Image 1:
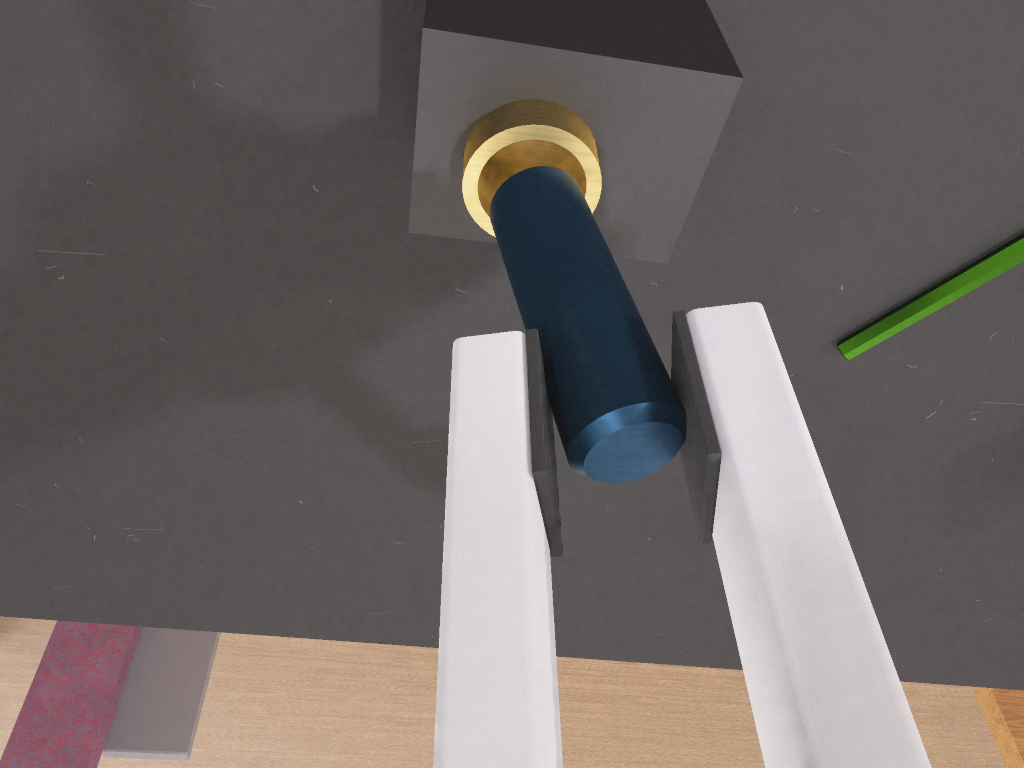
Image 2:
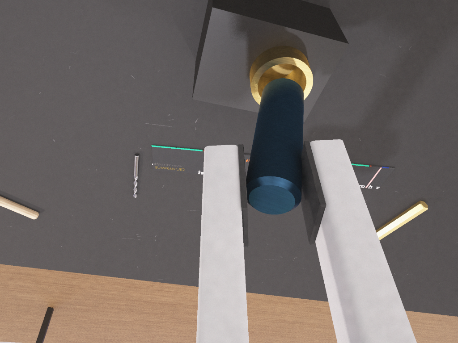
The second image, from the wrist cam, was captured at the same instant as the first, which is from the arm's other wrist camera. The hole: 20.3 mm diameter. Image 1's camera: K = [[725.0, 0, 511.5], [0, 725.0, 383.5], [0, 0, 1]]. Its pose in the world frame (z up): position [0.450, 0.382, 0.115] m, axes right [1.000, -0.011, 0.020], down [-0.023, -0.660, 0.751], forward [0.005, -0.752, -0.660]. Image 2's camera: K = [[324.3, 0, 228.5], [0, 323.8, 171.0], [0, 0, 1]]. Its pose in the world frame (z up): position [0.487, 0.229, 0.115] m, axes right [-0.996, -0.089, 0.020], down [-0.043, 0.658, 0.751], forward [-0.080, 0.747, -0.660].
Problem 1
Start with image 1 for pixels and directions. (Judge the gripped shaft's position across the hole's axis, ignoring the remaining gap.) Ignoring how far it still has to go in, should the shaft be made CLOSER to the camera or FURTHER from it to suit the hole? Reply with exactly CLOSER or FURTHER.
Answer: FURTHER

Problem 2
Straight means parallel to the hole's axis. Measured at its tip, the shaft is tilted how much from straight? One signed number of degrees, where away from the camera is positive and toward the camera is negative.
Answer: -2°

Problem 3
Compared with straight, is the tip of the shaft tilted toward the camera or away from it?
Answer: The tip is tilted 2° toward the camera.

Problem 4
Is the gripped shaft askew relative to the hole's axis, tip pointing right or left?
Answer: left

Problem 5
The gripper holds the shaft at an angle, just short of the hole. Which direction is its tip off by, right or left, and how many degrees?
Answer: Left, 11 degrees
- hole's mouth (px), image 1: [532, 189]
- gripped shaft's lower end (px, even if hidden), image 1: [533, 202]
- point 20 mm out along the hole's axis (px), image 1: [536, 257]
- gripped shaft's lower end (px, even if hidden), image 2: [282, 94]
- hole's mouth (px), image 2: [281, 85]
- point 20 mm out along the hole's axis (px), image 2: [288, 116]
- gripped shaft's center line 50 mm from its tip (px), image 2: [273, 185]
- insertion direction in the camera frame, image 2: [-0.02, -0.75, 0.66]
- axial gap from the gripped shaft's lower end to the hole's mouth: 0.005 m
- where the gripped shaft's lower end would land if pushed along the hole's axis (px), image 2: [281, 87]
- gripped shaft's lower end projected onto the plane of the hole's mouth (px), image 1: [532, 185]
